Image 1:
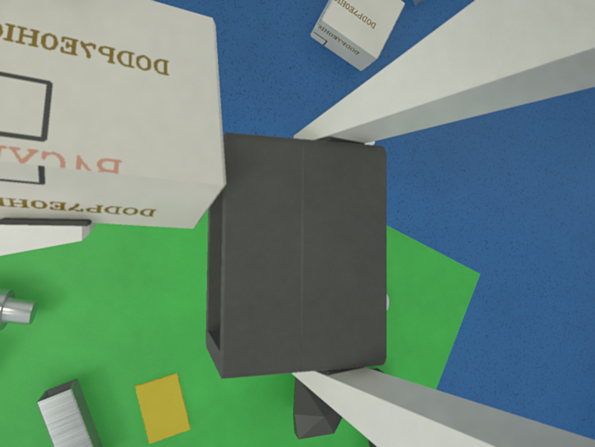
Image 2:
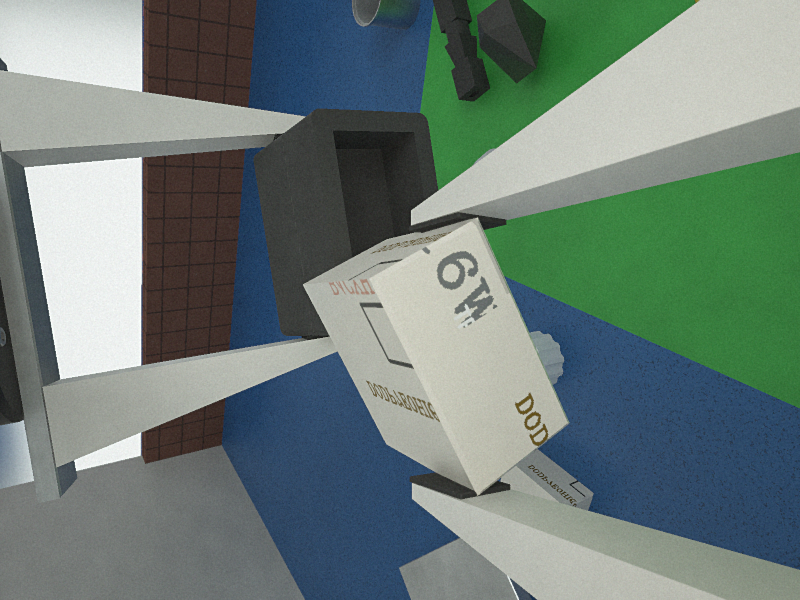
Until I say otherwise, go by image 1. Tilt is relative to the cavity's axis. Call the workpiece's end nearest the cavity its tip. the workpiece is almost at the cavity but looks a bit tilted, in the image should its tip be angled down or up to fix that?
its tip should be angled up.
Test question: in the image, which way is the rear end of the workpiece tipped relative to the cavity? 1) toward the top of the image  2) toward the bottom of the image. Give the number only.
1
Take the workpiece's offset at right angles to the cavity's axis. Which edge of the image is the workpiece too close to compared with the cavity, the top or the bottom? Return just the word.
top
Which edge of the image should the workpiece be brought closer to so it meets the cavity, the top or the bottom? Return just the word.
bottom
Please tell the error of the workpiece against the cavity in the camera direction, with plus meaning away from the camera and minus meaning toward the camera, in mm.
-6.0 mm
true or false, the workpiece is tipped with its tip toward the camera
false
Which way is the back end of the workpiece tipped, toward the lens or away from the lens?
Toward the lens
